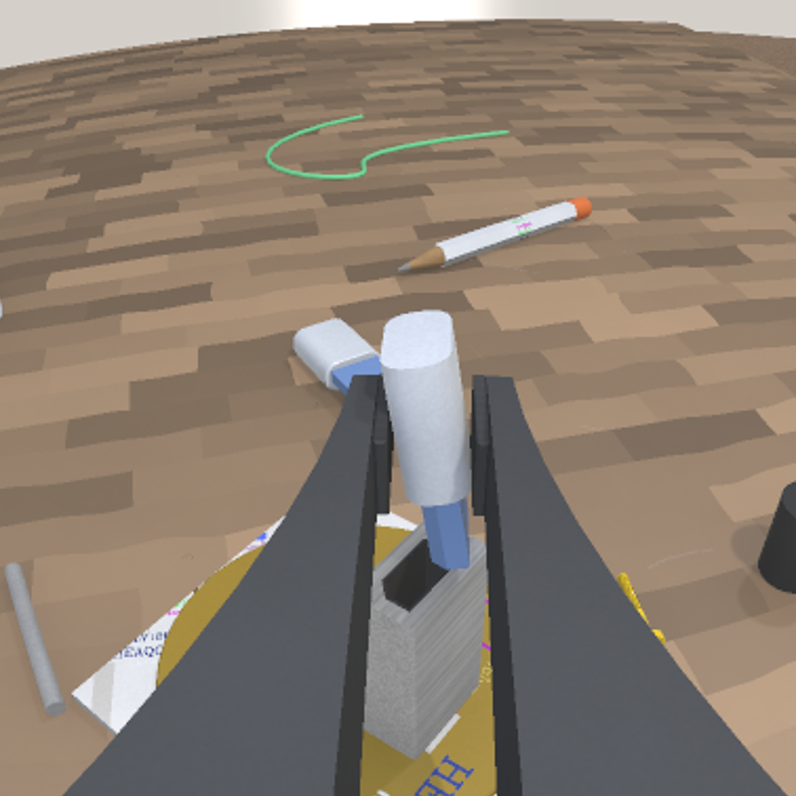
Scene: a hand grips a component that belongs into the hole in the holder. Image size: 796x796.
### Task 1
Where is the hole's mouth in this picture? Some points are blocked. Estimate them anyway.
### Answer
(421, 569)

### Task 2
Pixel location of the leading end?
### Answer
(450, 539)

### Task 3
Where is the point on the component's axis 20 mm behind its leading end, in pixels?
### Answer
(436, 452)

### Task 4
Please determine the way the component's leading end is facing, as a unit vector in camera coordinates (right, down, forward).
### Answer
[0.13, 0.84, 0.53]

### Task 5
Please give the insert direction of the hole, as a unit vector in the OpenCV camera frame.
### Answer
[-0.02, 0.79, 0.61]

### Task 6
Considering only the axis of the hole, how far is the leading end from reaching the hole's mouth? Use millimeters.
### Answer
3 mm

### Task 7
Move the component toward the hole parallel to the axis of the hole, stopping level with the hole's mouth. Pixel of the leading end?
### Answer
(450, 549)

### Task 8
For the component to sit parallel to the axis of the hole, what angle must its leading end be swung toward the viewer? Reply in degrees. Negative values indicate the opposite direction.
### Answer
-5

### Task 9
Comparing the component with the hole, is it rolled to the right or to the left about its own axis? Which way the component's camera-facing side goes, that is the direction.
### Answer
Right

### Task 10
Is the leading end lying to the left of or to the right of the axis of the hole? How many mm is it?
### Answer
Right, 5 mm

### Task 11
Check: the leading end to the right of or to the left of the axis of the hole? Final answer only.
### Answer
Right

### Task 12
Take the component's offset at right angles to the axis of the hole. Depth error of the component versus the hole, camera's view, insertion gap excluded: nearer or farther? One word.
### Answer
farther

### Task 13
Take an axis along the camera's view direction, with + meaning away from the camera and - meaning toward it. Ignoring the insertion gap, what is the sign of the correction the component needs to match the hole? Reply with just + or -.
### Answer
-
